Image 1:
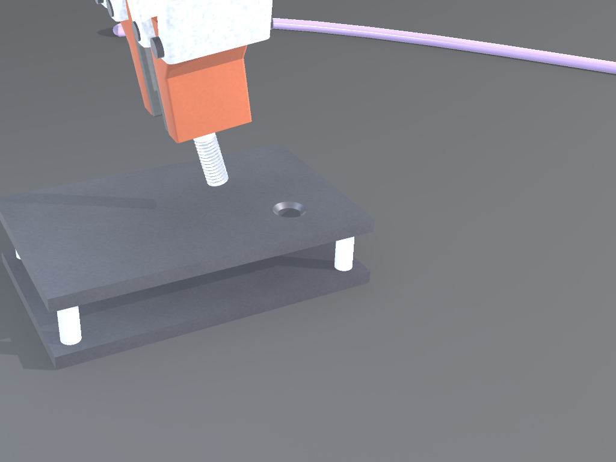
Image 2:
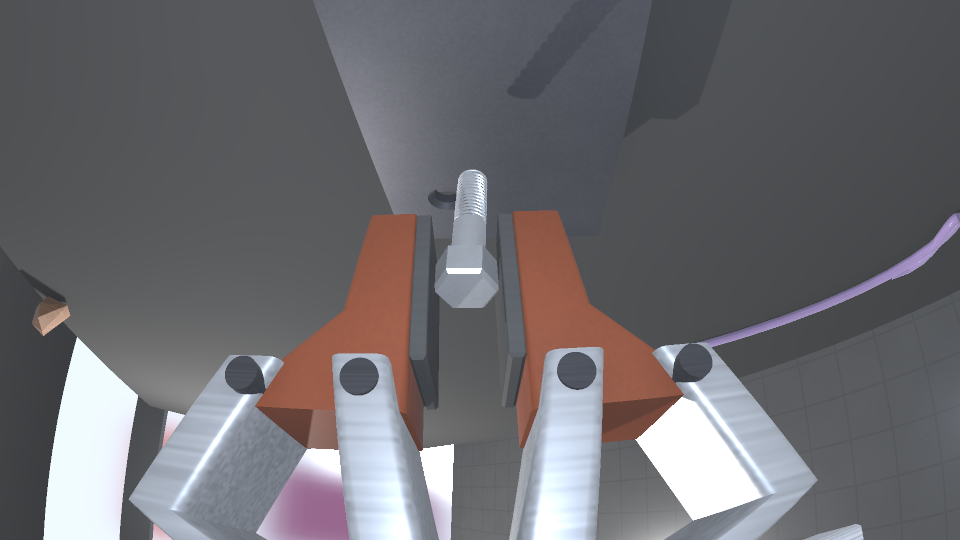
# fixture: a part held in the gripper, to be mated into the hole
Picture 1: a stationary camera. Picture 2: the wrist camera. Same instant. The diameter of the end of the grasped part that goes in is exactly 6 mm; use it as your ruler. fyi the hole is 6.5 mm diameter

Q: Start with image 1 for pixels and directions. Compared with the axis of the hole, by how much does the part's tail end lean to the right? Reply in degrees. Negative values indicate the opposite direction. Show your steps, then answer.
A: Leading end at (217, 180)
10 mm back along its center line: (208, 148)
If it were straight, that would be at (217, 146)
The difference has a component of 9.2 px to the left
At about 3.85 px/mm, that's 9.2 / 3.85 = 2.4 mm
Its tail end leans asin(2.4 / 10) = 14° that way, so its leading end points to the right
Answer: -14
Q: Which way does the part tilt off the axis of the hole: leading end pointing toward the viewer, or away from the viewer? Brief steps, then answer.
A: Leading end at (217, 180)
10 mm back along its center line: (208, 148)
If it were straight, that would be at (217, 146)
The difference has a component of 1.6 px toward the viewer
At about 1.6 px/mm, that's 1.6 / 1.6 = 1.0 mm
Its tail end leans asin(1.0 / 10) = 6° that way, so its leading end points away from the viewer
Answer: Away
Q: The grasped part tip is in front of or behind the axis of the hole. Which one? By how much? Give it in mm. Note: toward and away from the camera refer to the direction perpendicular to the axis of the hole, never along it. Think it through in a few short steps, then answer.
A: Image 1: leading end at (217, 180), hole at (289, 209)
Image 2: leading end at (472, 180), hole at (446, 199)
Let g be the gap along the axis, d the offset away from image 1's camera, and s the offset to the right in image 1
s ≈ -19.4 mm
In image 1 it looks 7.0 mm out along the axis: 0.88 g + 0.47 d + 0.02 s = 7.0
In image 2 it looks 4.9 mm across the axis (right is positive): 0.96 d - 0.28 s = 4.9
Solving: g = 8.7 mm, d = -0.6 mm
Answer: 0.6 mm in front
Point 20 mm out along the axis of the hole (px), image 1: (291, 142)
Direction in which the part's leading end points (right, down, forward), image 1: [0.20, 0.79, 0.58]
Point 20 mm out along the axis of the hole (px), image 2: (441, 271)
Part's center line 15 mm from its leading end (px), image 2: (469, 230)
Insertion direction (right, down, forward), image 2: [0.02, -0.88, 0.47]
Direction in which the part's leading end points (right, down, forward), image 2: [0.02, -0.73, 0.68]
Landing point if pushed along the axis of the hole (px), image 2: (474, 148)
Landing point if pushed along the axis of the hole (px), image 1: (218, 209)
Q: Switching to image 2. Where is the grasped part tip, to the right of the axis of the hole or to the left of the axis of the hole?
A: Right
